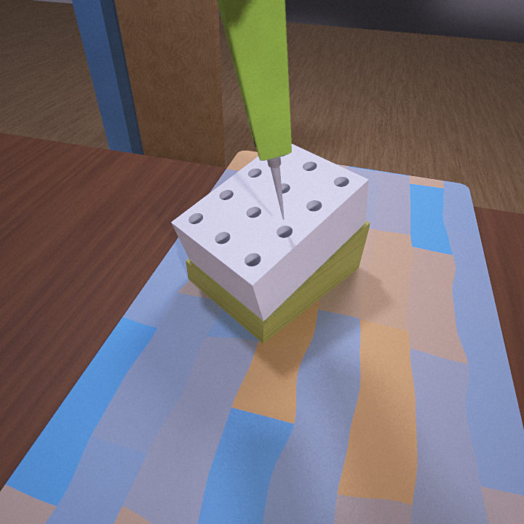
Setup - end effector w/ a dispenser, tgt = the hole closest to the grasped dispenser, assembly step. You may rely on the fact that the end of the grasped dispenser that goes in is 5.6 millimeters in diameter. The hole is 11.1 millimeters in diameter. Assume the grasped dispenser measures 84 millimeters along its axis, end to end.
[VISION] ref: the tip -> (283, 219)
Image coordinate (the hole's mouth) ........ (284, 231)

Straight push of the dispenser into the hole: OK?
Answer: Yes. It's lined up and straight, so guide it straight in.
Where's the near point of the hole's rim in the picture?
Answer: (285, 237)
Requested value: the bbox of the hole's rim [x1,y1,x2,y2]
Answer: [276, 225, 292, 237]
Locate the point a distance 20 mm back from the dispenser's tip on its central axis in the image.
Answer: (279, 196)
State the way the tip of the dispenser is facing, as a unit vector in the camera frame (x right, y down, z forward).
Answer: [0.15, 0.60, 0.78]
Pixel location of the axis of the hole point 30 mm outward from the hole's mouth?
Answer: (279, 199)
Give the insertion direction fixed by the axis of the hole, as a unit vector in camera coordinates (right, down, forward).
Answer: [0.15, 0.60, 0.78]
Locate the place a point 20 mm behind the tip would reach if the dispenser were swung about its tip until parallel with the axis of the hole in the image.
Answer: (279, 196)
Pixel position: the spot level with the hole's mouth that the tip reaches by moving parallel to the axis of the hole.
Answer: (285, 230)
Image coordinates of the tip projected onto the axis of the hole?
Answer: (282, 220)
